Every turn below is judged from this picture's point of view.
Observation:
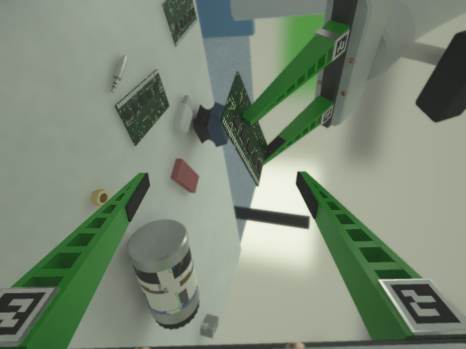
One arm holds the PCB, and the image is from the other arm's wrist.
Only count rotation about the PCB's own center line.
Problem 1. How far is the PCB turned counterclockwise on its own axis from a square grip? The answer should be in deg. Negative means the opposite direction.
10
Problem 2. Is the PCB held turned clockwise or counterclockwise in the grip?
Counterclockwise
